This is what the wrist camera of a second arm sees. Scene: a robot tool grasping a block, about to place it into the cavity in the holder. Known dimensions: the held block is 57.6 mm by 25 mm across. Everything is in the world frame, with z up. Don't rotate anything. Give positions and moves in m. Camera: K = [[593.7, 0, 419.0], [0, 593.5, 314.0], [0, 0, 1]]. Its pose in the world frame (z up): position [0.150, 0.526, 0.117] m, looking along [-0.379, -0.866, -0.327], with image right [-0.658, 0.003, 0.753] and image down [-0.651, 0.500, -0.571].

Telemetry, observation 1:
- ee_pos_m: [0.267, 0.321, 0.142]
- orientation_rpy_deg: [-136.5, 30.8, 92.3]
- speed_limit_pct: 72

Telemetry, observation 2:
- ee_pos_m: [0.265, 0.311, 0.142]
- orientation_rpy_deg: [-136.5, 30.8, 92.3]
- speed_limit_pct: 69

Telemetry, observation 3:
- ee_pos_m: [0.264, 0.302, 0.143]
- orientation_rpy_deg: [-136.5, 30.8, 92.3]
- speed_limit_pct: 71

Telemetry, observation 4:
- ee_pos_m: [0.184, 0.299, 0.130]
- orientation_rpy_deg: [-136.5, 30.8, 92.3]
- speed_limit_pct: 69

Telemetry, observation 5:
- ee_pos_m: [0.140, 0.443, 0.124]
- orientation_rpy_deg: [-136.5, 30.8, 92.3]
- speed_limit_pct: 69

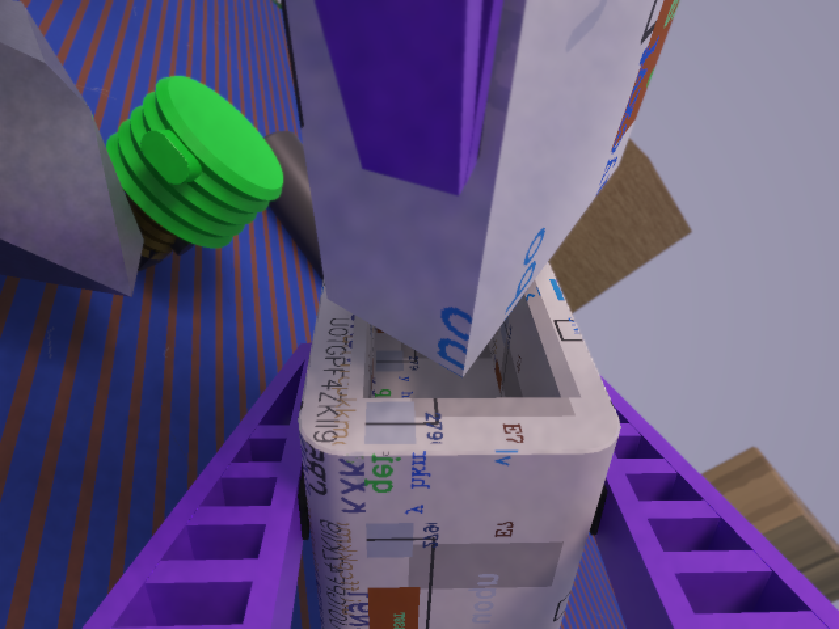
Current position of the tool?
[0.140, 0.443, 0.124]
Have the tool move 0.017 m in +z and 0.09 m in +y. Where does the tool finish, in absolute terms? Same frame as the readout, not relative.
[0.140, 0.533, 0.141]
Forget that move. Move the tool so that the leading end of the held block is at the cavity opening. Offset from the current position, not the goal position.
[-0.003, 0.000, -0.012]
